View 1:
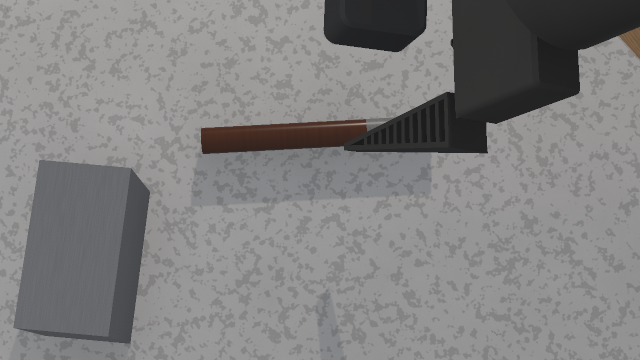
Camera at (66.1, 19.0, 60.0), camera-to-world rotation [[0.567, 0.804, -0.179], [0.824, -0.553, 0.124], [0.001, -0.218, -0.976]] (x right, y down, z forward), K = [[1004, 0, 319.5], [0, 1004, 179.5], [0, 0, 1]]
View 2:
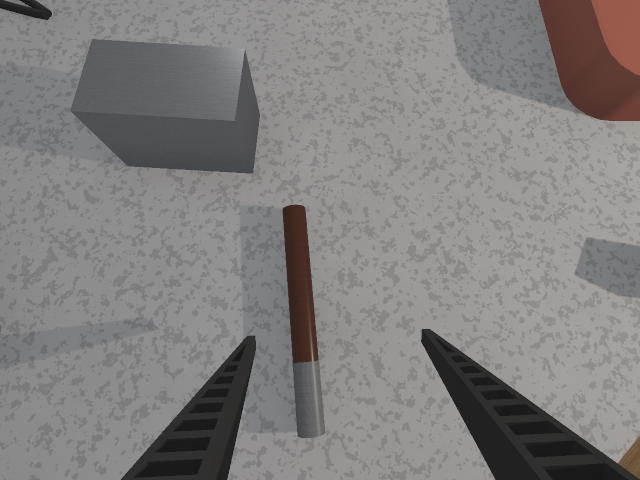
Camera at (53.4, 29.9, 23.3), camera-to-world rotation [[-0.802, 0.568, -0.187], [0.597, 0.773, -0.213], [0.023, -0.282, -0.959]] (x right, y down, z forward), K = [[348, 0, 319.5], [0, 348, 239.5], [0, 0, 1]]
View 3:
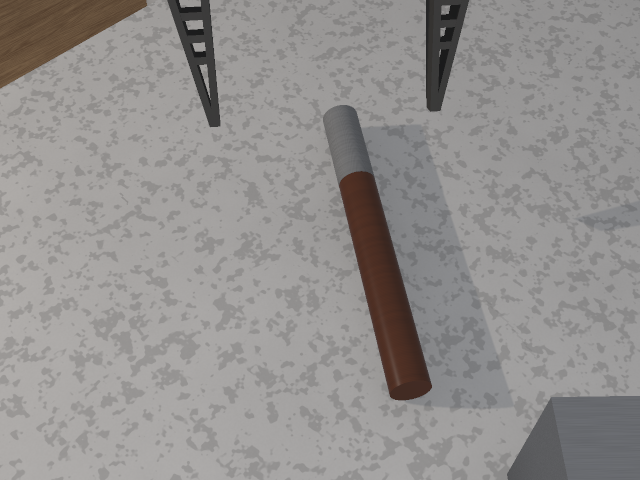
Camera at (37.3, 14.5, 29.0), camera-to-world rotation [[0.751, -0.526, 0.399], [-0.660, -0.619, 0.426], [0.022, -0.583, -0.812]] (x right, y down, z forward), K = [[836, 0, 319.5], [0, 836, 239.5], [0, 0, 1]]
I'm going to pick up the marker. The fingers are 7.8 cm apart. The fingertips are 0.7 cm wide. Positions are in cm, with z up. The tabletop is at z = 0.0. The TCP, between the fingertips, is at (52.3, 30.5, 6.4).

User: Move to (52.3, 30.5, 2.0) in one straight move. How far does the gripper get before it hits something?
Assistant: All the way
